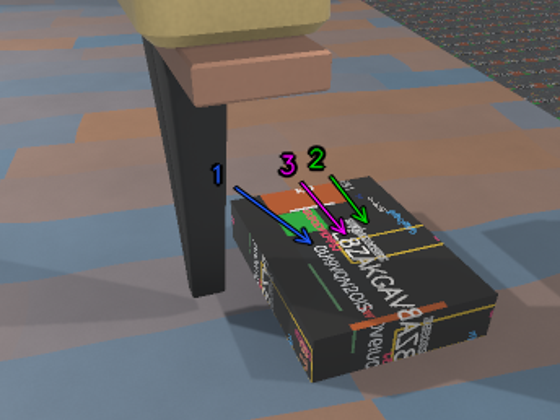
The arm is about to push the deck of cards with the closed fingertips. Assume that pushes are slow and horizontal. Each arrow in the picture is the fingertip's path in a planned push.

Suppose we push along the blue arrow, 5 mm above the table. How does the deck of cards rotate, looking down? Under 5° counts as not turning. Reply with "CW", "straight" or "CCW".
straight

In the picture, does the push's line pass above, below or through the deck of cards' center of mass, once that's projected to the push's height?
Through it

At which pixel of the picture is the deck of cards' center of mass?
(345, 261)

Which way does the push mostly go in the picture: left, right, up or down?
right

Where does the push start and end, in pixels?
From (236, 188) to (310, 242)
